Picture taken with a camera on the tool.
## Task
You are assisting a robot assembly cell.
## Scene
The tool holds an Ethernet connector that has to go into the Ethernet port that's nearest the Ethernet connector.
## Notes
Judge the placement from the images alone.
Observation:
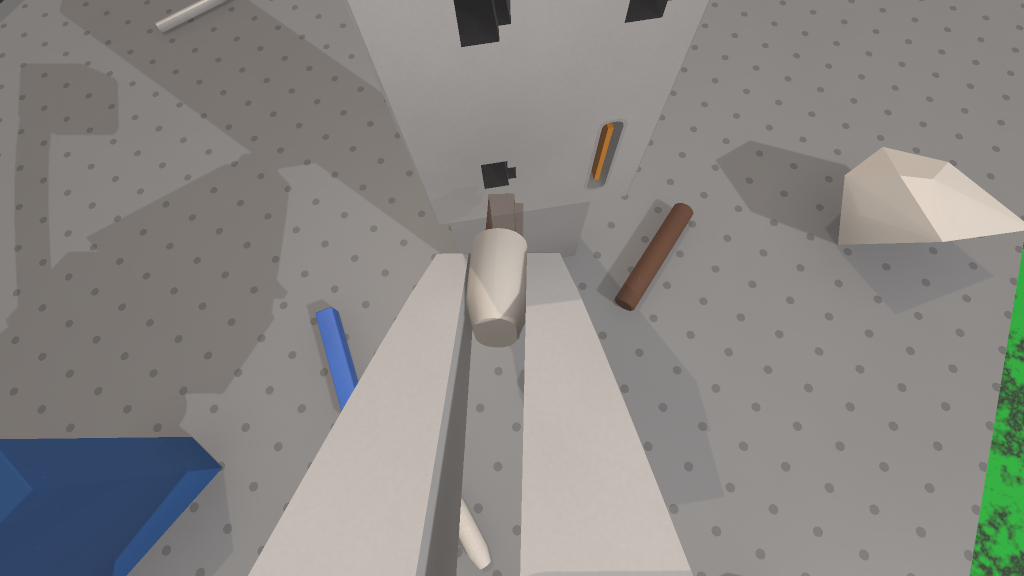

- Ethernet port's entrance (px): (495,175)
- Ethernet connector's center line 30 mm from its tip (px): (497,302)
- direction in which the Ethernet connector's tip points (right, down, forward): [0.03, -0.81, 0.59]
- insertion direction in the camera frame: [-0.16, -0.94, 0.32]
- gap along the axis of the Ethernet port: 1.01 cm
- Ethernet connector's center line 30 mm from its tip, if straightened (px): (521,316)
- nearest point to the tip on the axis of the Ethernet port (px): (500,208)
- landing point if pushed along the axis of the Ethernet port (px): (497,177)

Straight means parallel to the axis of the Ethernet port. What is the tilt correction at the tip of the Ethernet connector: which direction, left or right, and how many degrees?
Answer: Left, 9°

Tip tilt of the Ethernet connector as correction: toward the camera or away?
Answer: As correction, the tip should be tilted 18° toward the camera.

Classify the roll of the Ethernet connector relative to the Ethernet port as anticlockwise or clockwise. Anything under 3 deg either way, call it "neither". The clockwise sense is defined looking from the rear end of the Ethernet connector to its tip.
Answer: neither

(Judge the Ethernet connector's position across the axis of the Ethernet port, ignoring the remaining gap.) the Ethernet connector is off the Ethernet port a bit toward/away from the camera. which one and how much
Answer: away, 0.9 mm

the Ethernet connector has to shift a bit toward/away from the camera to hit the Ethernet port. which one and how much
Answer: toward, 0.9 mm
